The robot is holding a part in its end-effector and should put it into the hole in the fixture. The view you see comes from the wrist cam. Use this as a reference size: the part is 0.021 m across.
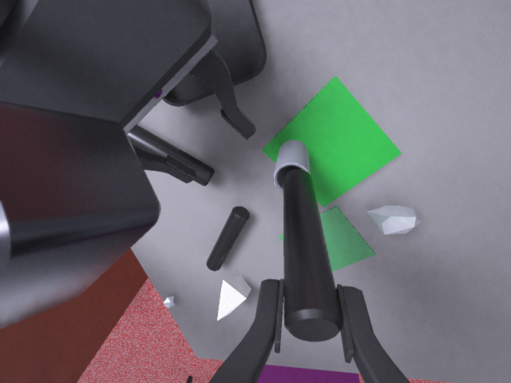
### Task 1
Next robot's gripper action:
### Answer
Swing the part's tail end 4 degrees left and 2 degrees toward the camera, pivoting on its tip. Shift the part 4.2 mm left. Then push it straight in.
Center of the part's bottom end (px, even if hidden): (297, 180)
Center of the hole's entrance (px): (291, 180)
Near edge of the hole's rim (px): (292, 166)
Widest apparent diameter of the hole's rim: 30 px
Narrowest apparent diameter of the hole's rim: 26 px
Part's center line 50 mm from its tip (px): (302, 226)
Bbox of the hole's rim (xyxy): [276, 166, 306, 192]
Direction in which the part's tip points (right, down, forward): [0.07, -0.55, 0.83]
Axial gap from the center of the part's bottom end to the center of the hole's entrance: 1.0 mm
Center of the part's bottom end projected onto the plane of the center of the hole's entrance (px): (297, 179)
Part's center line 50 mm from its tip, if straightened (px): (296, 223)
